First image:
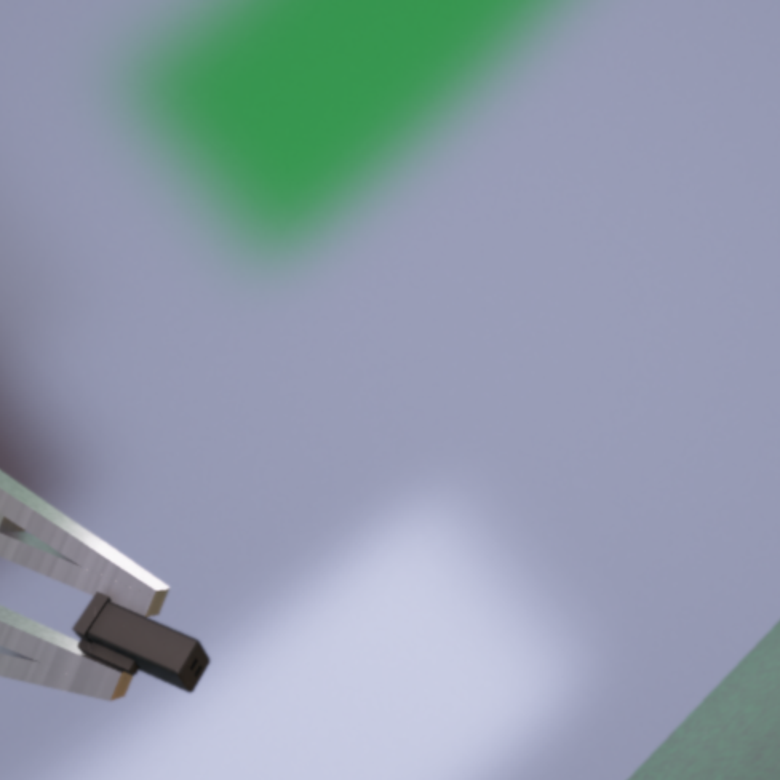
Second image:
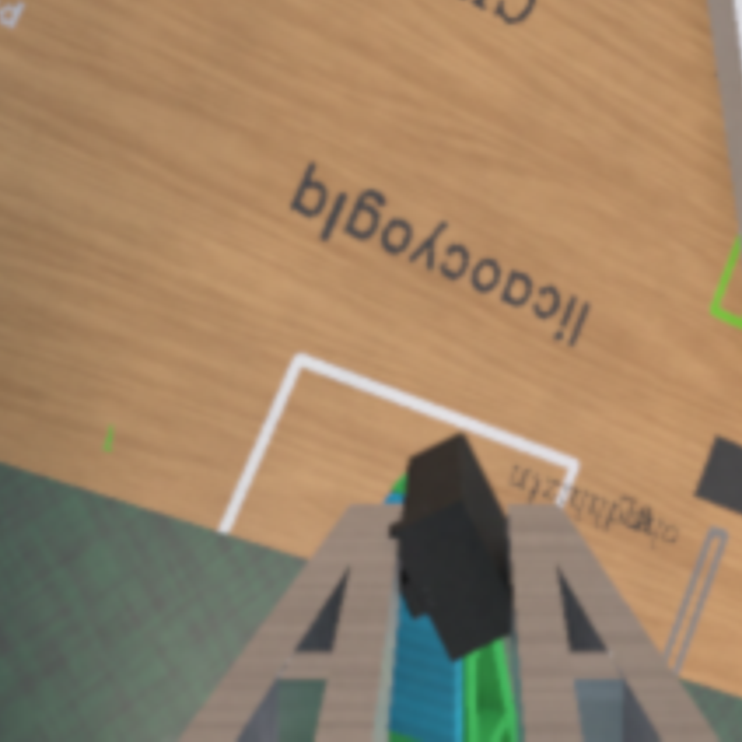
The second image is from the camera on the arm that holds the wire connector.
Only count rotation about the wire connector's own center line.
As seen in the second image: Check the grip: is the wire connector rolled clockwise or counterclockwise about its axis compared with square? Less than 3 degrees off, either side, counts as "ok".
counterclockwise
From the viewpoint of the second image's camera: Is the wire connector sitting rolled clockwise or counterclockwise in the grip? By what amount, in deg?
counterclockwise, 26 degrees
